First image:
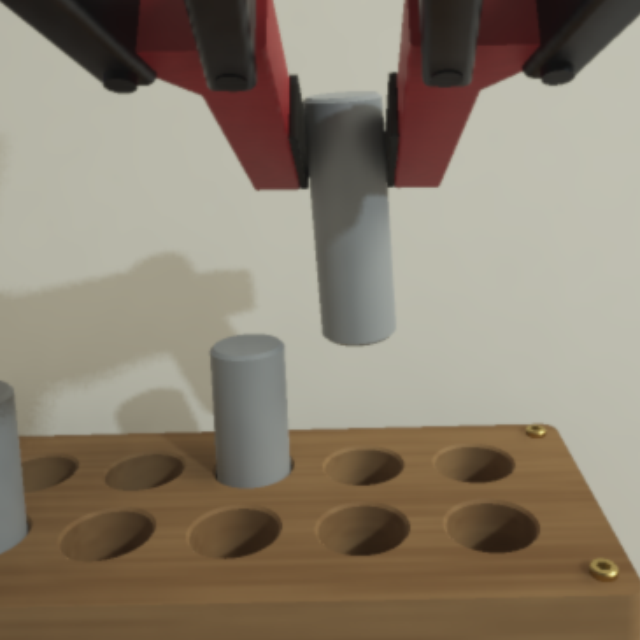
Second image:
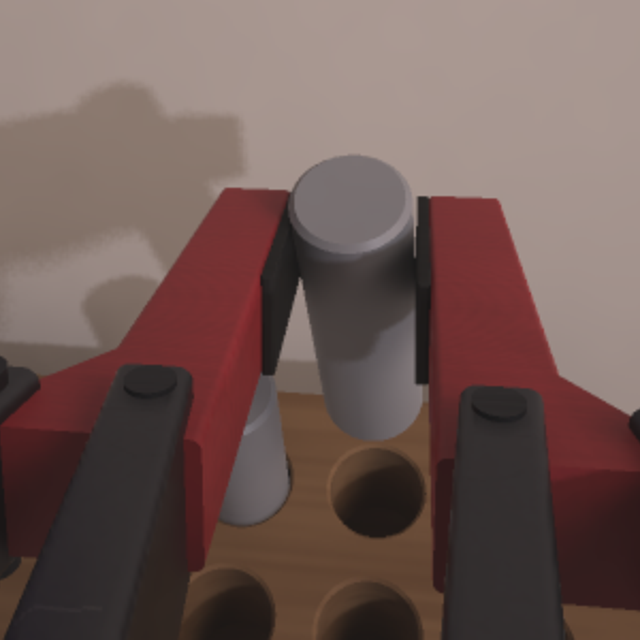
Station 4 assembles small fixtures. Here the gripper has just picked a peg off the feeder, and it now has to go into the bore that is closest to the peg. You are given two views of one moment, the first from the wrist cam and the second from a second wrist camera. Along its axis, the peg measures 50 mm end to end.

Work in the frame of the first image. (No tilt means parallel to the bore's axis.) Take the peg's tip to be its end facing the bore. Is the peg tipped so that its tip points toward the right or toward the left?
Its tip points toward the right.
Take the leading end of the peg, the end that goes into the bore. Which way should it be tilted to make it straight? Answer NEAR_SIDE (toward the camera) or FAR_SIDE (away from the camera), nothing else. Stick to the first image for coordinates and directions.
NEAR_SIDE
